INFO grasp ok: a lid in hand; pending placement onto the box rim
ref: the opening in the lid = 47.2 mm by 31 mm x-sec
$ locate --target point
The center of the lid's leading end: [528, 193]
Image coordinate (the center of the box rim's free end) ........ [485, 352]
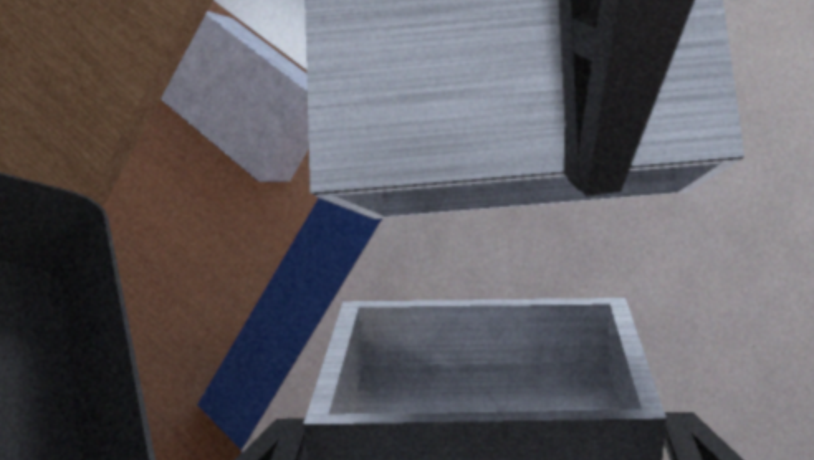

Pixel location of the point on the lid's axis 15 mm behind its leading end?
[519, 90]
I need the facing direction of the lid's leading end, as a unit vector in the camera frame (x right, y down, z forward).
[0.08, 0.98, -0.19]
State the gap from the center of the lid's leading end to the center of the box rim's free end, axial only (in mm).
22 mm
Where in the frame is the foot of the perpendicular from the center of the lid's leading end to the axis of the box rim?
[483, 211]
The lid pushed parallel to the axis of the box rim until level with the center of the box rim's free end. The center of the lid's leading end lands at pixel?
[526, 329]
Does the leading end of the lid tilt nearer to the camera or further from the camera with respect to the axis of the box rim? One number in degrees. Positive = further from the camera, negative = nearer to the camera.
-29.7
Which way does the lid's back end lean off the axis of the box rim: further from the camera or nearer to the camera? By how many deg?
Further, 29.7°
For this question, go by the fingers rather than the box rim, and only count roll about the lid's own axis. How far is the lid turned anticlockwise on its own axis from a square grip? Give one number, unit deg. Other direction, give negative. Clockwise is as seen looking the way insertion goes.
-21.3
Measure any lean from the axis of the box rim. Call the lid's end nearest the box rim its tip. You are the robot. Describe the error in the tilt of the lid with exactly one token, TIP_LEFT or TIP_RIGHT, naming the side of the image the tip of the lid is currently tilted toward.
TIP_RIGHT
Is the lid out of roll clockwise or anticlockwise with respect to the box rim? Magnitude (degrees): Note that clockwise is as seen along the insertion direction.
Clockwise, 3.3°
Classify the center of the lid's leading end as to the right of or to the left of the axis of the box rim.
Right
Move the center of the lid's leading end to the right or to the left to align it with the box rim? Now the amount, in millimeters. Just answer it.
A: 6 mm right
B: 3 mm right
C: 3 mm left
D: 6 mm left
D
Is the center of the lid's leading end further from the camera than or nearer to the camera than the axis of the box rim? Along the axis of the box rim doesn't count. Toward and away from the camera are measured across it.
Further
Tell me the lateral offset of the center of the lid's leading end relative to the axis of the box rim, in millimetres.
9 mm
